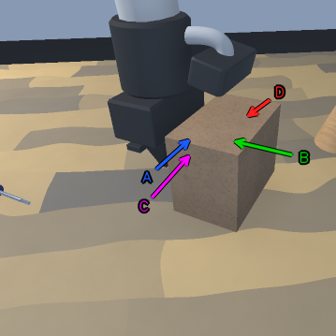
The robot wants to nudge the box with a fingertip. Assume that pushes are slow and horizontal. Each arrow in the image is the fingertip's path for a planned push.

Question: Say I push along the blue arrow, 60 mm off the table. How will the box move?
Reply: It slides, and turns clockwise by about 20° (seen from above).
